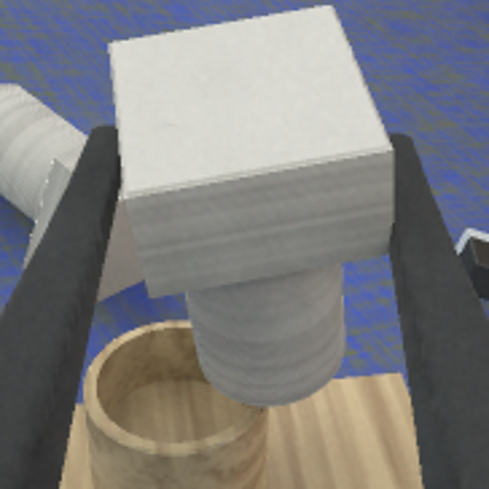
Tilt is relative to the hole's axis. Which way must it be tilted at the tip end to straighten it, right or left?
left
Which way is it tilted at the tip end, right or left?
right
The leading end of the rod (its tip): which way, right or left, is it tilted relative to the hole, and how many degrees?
Right, 6.7°
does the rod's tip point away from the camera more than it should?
yes
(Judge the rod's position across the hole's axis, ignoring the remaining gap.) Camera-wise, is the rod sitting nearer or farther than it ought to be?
farther
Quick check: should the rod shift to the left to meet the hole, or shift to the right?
It should shift to the left.
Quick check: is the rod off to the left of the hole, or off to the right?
It's off to the right.
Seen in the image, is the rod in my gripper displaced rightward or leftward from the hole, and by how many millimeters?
Rightward, 14.1 mm
